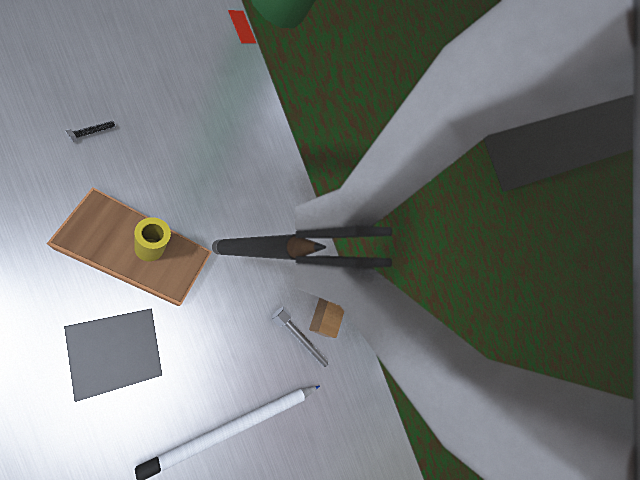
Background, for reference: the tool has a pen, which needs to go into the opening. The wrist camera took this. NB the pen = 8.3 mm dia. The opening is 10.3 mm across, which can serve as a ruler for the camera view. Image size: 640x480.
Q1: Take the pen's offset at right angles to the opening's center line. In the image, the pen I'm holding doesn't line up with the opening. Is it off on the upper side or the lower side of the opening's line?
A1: lower
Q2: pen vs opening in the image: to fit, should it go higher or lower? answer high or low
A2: high
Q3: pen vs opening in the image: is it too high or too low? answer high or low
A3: low
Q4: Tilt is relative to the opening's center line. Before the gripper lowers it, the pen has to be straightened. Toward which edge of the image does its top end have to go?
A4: Left
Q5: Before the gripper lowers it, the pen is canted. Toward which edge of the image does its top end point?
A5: Right
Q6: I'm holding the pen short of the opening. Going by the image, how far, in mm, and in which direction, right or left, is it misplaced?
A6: 32 mm, right
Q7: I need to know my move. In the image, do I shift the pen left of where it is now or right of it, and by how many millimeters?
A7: Left of it, 32 mm
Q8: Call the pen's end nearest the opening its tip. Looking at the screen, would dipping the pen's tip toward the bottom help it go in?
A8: Yes
